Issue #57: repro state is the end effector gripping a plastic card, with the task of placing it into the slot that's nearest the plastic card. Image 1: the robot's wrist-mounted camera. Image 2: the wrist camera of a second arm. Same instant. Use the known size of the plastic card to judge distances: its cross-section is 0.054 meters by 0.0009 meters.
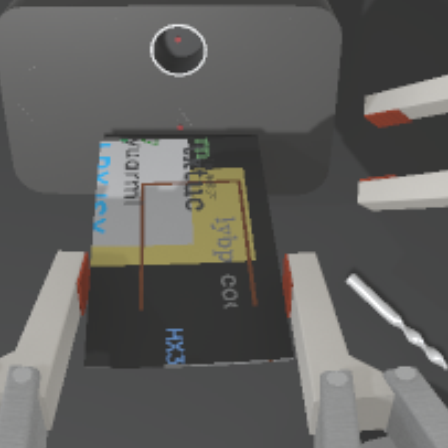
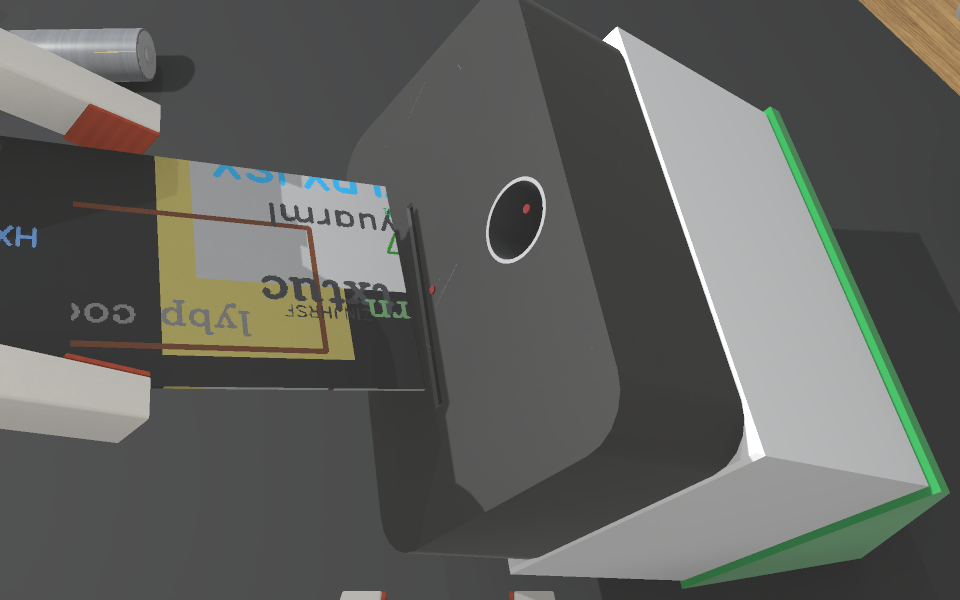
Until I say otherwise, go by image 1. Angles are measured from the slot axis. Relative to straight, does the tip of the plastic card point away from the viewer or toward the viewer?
toward
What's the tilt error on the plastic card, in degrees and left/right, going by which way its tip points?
4° left
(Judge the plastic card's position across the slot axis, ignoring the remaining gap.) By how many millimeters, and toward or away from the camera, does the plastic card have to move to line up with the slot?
3.9 mm away from the camera.
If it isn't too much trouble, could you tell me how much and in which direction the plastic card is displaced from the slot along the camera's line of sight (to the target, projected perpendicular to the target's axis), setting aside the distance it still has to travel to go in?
3.9 mm toward the camera
